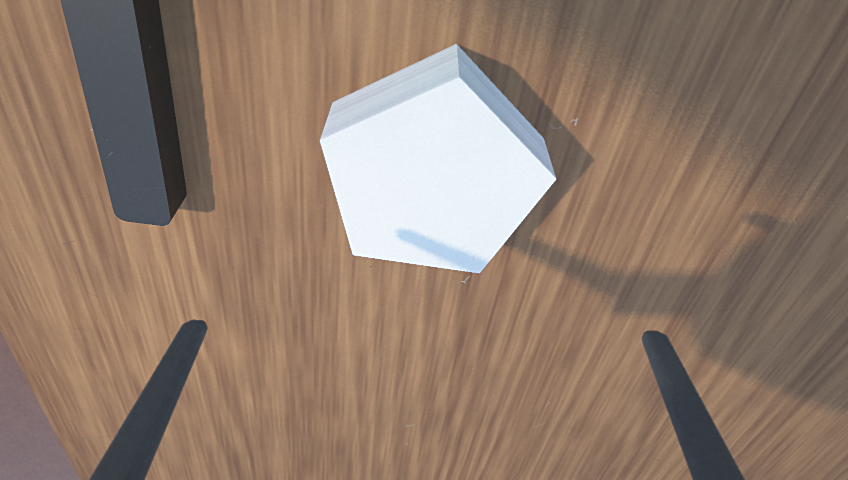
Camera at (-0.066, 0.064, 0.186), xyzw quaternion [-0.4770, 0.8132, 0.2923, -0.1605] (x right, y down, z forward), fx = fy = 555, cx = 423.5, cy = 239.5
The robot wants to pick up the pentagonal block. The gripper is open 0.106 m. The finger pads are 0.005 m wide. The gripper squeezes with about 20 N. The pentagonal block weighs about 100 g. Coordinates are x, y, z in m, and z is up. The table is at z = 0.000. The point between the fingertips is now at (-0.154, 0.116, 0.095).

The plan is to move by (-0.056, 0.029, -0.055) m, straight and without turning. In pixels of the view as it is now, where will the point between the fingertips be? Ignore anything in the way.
(432, 333)

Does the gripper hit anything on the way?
No

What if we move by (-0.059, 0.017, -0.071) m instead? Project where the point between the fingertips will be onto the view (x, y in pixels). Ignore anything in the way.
(462, 298)

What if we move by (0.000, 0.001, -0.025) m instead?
(421, 263)

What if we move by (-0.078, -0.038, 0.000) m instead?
(664, 445)

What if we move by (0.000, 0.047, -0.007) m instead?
(278, 365)
